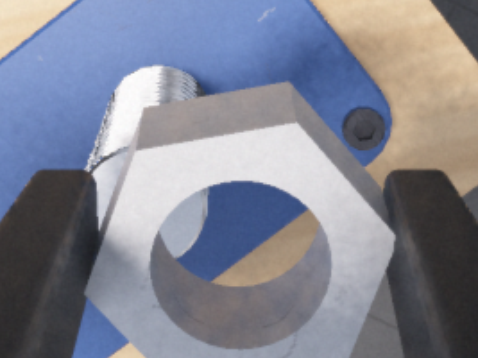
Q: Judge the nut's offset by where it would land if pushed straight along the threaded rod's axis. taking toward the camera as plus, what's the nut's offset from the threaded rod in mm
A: +7.9 mm

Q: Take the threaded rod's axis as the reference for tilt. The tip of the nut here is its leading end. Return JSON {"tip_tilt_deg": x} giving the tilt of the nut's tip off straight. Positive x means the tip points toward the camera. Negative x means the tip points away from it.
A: {"tip_tilt_deg": 2}

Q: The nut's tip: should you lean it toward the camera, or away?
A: away

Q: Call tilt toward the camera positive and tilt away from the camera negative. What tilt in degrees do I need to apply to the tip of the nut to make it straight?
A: -2°

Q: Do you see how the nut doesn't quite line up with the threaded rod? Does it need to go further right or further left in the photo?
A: It needs to go further left.

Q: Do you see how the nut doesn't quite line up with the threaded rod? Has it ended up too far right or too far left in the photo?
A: It's ended up too far right.

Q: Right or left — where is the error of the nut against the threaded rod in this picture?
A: Right
